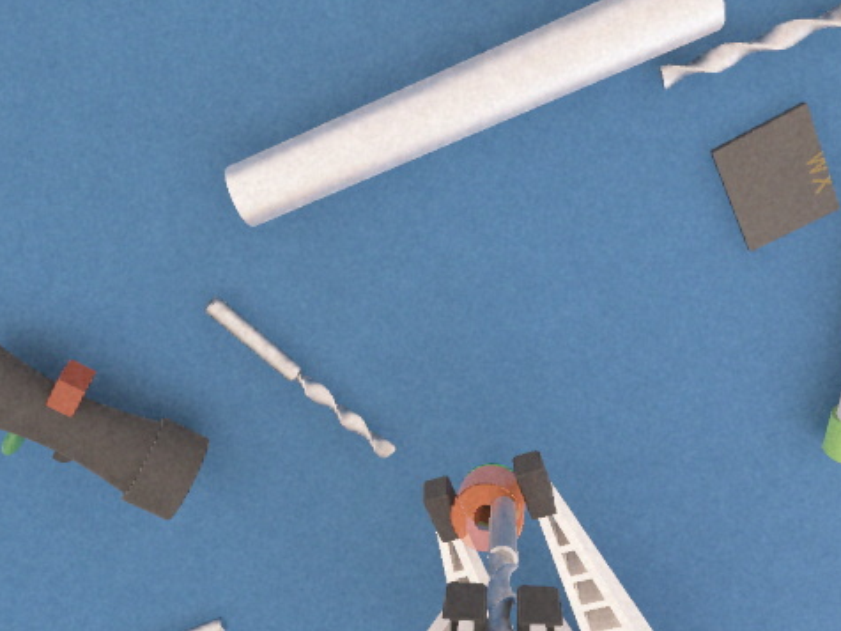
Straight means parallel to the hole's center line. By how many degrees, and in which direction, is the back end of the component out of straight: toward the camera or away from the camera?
2°, away from the camera
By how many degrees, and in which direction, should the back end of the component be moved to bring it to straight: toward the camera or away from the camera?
2°, toward the camera
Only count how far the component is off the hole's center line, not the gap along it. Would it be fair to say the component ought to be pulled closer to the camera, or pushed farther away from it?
pushed
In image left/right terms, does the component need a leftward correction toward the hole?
Yes
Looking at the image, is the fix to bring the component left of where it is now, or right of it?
The fix is to bring it left.
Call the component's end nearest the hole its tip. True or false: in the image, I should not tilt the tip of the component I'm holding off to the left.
True
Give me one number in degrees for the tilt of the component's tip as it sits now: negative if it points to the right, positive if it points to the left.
+4°
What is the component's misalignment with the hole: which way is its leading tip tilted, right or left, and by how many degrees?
Left, 4 degrees
